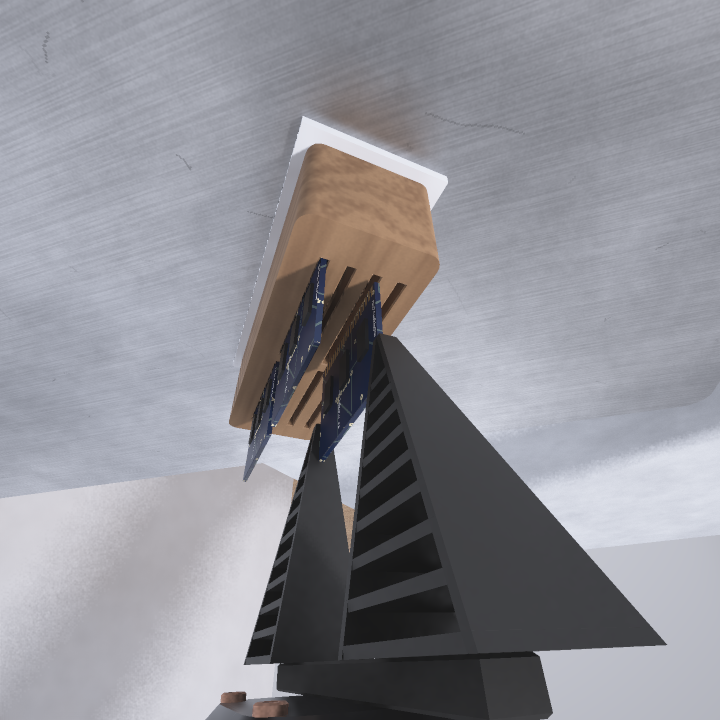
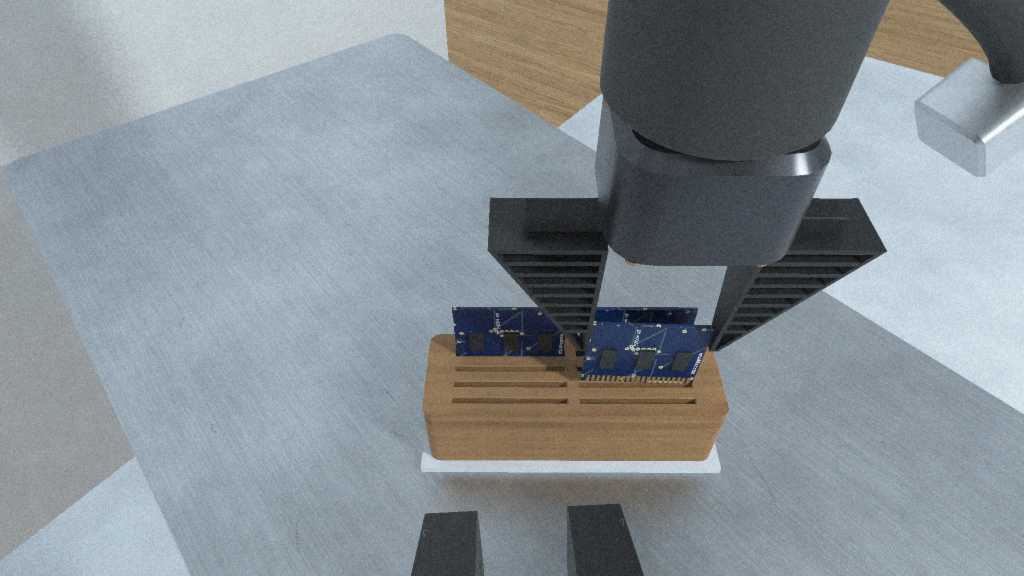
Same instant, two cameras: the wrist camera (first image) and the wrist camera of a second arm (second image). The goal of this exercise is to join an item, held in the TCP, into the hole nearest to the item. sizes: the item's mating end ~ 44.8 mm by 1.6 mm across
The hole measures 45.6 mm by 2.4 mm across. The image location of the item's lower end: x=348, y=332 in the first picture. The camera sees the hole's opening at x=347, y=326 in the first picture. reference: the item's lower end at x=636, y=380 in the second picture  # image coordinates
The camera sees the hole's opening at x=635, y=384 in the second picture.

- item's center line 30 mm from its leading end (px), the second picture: x=650, y=332
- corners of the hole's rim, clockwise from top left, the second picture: x=578, y=381, x=691, y=382, x=692, y=386, x=578, y=386
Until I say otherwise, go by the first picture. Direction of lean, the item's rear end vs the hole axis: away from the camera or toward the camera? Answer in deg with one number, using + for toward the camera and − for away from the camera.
2
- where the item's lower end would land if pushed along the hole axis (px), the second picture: x=635, y=384
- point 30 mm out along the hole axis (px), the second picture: x=646, y=336
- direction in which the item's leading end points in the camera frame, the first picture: [-0.01, -0.78, 0.63]
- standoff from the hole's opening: 2.7 mm
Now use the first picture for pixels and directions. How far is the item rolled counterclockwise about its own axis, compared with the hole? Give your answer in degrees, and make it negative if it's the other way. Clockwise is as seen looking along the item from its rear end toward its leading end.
0
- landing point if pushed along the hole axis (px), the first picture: x=348, y=326
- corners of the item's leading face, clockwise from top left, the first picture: x=373, y=282, x=379, y=283, x=327, y=372, x=323, y=371
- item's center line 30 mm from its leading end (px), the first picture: x=347, y=413
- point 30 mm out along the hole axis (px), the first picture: x=345, y=407
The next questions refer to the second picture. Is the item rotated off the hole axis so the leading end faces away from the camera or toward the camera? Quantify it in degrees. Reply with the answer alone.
toward, 1 degree
